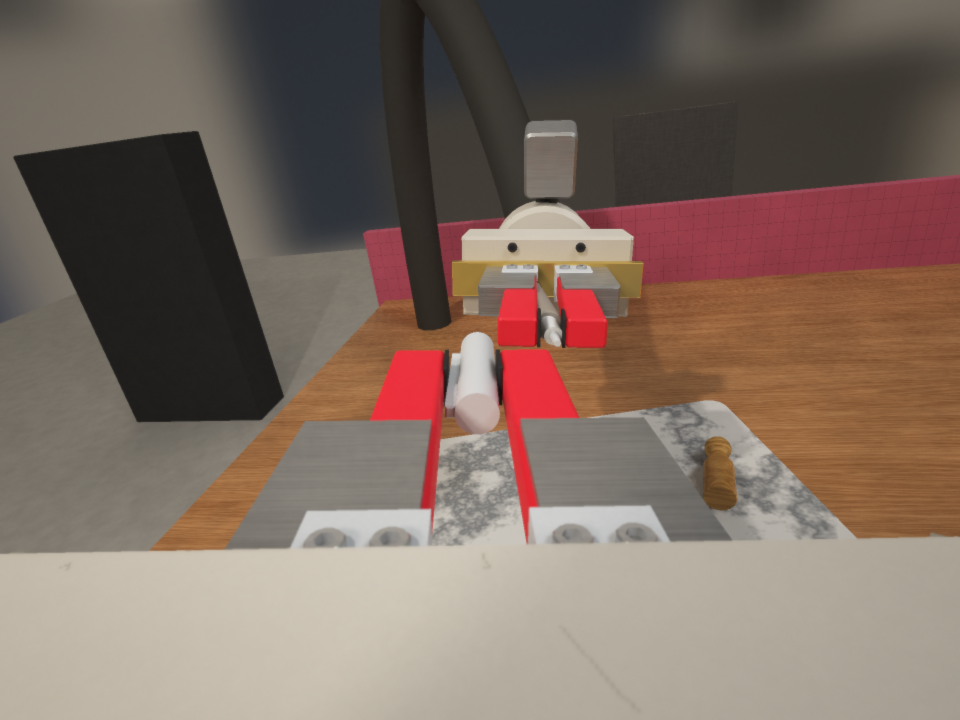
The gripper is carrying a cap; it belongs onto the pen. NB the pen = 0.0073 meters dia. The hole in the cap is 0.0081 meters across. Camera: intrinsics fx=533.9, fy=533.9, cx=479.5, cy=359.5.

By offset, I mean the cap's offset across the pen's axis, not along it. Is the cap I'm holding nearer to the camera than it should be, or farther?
It's nearer than it should be.
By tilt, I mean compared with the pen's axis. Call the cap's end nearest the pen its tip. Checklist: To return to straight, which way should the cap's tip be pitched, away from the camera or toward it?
The tip should be pitched 2° toward the camera.
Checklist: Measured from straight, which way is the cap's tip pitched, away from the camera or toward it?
The tip is pitched 2° away from the camera.
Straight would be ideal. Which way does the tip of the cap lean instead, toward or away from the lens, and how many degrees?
Away from the lens, 2°
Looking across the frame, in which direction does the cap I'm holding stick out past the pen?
To the left.
